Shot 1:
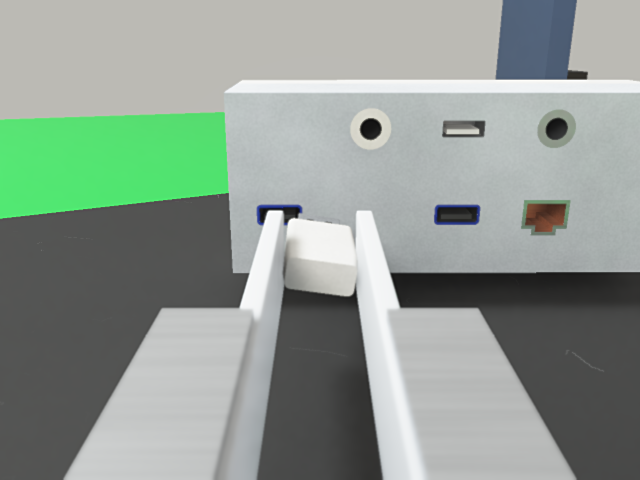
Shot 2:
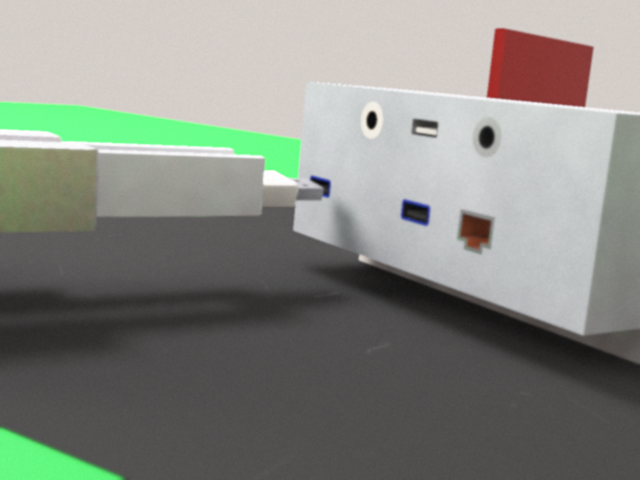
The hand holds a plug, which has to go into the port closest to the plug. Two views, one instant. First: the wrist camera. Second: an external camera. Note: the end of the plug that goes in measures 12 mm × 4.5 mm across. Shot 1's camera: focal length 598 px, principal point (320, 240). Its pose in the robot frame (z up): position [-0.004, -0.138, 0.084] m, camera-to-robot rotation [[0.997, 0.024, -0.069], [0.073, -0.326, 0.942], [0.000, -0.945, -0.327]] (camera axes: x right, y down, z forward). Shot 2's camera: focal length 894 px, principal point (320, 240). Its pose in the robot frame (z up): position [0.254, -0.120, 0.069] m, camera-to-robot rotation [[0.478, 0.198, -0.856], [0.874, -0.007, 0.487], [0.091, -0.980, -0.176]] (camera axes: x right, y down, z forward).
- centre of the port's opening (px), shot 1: (279, 215)
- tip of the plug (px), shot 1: (318, 223)
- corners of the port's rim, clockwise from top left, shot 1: (259, 207), (299, 207), (299, 222), (259, 222)
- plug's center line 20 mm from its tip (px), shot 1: (319, 246)
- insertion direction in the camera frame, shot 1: [-0.01, -0.33, 0.94]
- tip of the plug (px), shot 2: (313, 189)
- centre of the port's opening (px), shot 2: (319, 186)
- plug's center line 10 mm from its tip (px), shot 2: (289, 189)
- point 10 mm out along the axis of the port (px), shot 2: (296, 186)
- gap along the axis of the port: 10 mm
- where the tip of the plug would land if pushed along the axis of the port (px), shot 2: (338, 189)
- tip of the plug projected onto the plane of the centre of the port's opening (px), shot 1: (317, 213)
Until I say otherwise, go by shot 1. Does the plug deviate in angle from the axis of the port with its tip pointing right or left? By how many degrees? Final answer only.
1 deg left
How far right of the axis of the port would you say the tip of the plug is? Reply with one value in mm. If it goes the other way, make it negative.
+12
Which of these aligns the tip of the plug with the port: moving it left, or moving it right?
left
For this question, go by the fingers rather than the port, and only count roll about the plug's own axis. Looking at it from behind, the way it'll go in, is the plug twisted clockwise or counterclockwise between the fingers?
clockwise
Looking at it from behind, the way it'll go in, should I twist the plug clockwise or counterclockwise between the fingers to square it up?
counterclockwise
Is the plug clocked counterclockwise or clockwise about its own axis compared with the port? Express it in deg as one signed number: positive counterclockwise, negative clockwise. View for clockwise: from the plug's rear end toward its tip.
-9
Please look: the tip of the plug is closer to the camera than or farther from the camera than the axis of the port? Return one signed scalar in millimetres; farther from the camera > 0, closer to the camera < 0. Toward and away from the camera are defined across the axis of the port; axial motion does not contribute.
-2
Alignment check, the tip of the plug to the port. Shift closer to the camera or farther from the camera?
farther
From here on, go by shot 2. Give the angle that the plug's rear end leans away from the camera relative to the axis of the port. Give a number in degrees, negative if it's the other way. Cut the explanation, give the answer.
-1
